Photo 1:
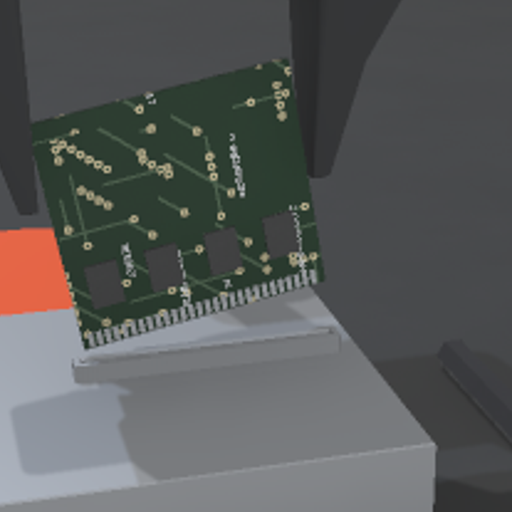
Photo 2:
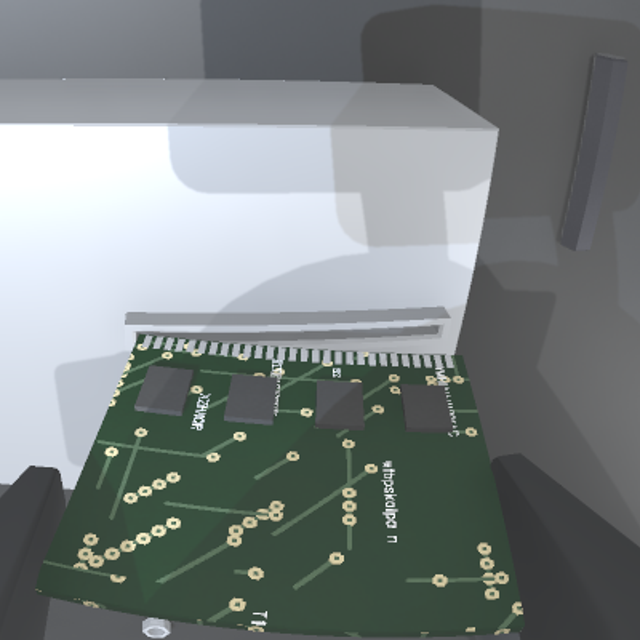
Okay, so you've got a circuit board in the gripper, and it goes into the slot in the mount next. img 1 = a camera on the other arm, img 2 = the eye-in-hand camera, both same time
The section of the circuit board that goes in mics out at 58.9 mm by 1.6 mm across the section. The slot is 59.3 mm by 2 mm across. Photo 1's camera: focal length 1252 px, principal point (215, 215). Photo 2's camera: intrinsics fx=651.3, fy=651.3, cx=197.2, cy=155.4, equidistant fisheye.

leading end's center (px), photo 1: (206, 314)
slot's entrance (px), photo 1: (208, 345)
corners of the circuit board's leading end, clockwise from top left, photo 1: (87, 346), (320, 279), (322, 282), (88, 349)
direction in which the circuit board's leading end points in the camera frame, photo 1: [0.18, 0.90, 0.40]
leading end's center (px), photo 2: (301, 351)
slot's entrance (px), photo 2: (293, 338)
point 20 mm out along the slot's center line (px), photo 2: (310, 406)
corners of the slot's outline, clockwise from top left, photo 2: (138, 334), (438, 327), (436, 335), (138, 342)
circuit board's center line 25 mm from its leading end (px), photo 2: (294, 451)
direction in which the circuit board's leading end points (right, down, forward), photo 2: [0.17, -0.35, 0.92]
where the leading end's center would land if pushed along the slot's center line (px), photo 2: (295, 329)
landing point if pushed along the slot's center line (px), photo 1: (207, 341)
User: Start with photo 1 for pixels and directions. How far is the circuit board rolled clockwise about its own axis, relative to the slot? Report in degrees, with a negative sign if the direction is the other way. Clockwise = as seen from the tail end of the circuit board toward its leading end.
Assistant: -0.9
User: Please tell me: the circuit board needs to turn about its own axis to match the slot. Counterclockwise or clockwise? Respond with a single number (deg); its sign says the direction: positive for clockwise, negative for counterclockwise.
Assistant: 0.9
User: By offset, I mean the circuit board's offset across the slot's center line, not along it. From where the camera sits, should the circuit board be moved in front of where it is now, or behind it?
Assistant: in front
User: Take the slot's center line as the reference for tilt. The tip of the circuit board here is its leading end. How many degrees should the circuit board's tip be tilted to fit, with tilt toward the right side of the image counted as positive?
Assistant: -9.6°
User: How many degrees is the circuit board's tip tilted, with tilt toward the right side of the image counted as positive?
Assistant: 9.6°
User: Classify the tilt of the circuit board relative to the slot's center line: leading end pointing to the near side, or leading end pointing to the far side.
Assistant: far side
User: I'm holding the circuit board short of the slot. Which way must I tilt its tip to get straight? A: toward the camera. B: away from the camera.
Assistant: A
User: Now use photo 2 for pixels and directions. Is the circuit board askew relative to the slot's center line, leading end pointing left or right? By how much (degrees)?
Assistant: 10.4 degrees right
